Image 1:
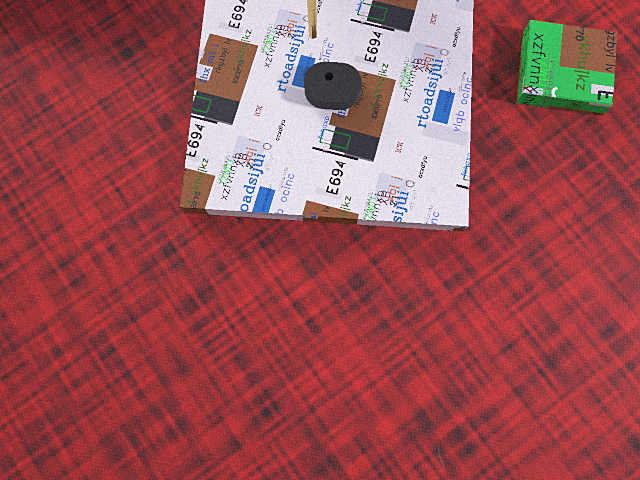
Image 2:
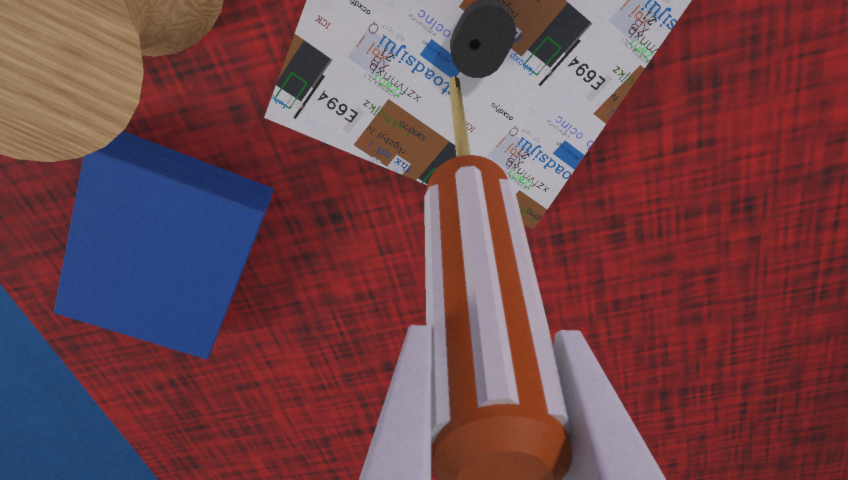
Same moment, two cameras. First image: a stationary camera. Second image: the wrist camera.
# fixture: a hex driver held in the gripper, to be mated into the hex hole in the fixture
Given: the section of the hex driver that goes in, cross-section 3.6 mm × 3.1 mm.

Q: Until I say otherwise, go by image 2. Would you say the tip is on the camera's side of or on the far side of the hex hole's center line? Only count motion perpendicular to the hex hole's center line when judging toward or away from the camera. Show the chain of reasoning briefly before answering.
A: Image 2: tip at (454, 80), hex hole at (474, 44)
Image 1: tip at (313, 35), hex hole at (328, 76)
Let g be the gap along the axis, d the offset away from image 2's camera, and s the offset to the right in image 2
s ≈ -8.6 mm
In image 2 it looks 8.9 mm out along the axis: 0.32 g + 0.95 d + 0.06 s = 8.9
In image 1 it looks 16.1 mm out along the axis: 0.45 g - 0.49 d - 0.74 s = 16.1
Solving: g = 23.7 mm, d = 1.9 mm
Final answer: Far side

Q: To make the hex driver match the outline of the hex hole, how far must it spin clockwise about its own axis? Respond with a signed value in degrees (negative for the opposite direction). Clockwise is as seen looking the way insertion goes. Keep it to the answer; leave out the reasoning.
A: 24

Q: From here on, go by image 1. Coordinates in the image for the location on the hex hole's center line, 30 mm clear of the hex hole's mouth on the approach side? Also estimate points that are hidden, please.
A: (329, 40)

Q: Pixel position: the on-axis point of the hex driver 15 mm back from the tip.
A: (312, 14)

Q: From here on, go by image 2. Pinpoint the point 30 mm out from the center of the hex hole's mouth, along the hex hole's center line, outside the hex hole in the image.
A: (481, 76)

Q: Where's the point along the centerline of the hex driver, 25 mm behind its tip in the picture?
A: (458, 113)

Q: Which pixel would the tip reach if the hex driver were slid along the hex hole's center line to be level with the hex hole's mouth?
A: (450, 55)

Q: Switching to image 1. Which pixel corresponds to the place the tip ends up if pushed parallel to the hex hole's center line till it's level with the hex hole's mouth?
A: (314, 64)
